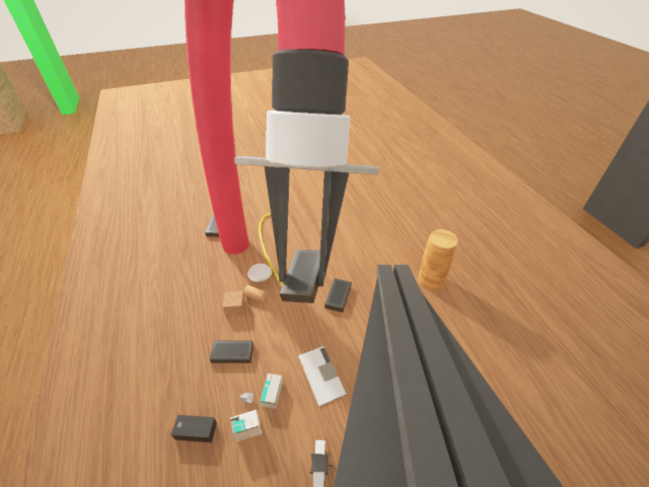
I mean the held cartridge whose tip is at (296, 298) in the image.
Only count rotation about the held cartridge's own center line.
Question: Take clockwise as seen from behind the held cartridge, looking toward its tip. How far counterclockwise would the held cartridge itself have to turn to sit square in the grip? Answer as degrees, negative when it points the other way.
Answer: 9
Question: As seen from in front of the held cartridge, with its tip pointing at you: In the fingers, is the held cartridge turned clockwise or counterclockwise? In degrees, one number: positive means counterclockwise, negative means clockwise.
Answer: 9
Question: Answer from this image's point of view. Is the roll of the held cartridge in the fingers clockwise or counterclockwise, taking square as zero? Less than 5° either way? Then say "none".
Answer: counterclockwise
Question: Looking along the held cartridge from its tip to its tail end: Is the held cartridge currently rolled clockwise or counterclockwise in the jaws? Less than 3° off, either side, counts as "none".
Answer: counterclockwise
